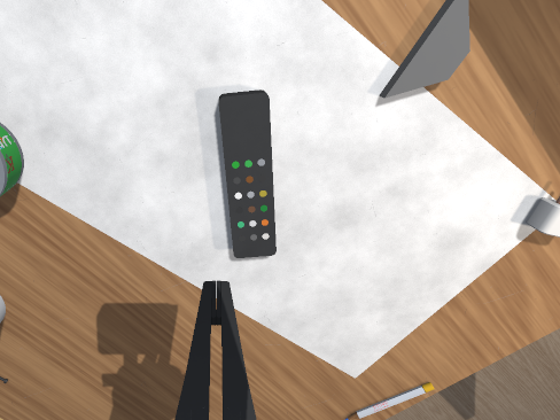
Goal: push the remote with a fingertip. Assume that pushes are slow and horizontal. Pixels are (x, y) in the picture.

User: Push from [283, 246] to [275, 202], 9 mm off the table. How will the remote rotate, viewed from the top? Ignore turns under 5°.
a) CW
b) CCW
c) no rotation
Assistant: c
